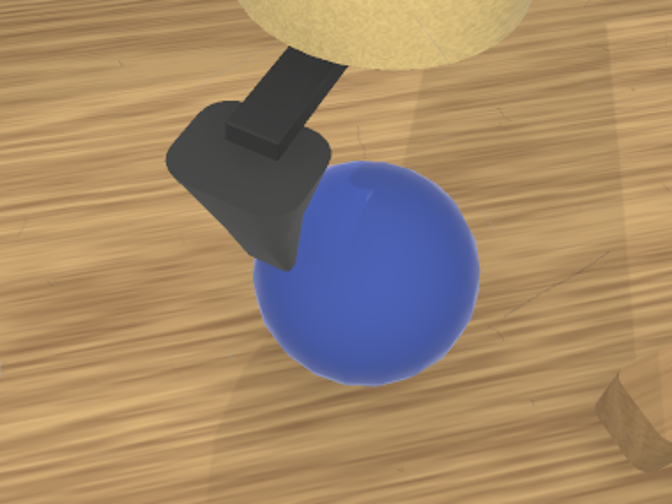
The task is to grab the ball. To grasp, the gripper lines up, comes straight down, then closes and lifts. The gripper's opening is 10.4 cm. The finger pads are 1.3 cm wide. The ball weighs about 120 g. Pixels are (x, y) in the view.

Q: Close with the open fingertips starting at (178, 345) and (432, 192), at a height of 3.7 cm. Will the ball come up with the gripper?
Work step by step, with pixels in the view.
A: Way in: clear.
The fingers overlap it by 3.5 cm from their tips.
Width at the pads: 6.8 cm
Once gripped, the pads press on it about 20° from head-on.
Weight: about 120 g
Center of mass: (364, 272), 1.2 cm horizontally from the middle of where it's gripped
The pads can hold that.
Answer: Yes.
